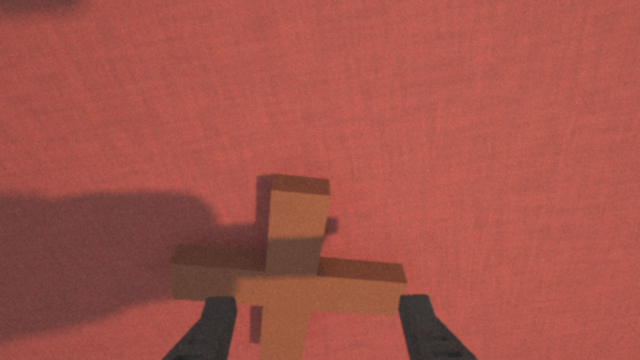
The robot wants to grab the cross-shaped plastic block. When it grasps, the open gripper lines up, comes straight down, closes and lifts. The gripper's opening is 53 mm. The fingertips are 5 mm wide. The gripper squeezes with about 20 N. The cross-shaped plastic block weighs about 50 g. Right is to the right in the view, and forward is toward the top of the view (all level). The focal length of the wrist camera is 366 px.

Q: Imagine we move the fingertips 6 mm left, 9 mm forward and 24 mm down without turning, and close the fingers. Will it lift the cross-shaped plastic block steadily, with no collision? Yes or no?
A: No

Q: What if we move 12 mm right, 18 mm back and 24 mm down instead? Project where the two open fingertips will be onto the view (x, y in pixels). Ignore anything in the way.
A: (283, 286) and (412, 284)

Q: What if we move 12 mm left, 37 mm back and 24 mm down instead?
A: (230, 318) and (352, 316)

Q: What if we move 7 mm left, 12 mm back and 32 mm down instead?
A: (238, 260) and (364, 259)

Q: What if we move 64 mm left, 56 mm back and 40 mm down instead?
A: (135, 316) and (242, 315)

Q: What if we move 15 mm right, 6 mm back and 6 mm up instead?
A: (281, 331) and (444, 329)
